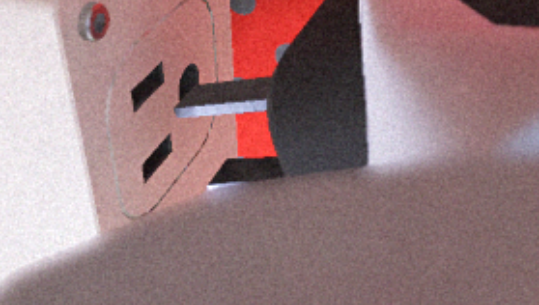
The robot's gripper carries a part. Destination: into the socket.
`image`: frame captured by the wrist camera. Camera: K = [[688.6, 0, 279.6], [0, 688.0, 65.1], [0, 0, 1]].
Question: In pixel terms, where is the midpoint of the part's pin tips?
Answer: (217, 119)

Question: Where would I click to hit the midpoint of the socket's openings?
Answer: (170, 104)

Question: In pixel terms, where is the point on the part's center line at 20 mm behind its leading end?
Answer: (342, 109)

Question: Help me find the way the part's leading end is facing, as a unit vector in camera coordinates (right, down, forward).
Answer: [-0.88, 0.11, 0.47]

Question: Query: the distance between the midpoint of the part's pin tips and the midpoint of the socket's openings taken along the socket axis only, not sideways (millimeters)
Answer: 8 mm

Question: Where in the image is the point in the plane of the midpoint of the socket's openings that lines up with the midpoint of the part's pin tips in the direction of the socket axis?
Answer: (168, 108)

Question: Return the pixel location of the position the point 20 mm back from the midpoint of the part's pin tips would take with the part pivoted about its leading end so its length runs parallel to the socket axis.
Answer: (348, 149)

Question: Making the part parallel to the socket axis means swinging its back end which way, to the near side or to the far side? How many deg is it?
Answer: Far side, 12°

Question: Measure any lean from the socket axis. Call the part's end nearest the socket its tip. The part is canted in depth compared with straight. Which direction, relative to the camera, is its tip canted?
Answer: Away from the camera

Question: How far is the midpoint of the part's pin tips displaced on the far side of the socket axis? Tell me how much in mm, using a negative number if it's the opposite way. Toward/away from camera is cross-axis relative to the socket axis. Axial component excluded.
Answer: 0

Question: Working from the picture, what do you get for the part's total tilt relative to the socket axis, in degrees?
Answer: 19°
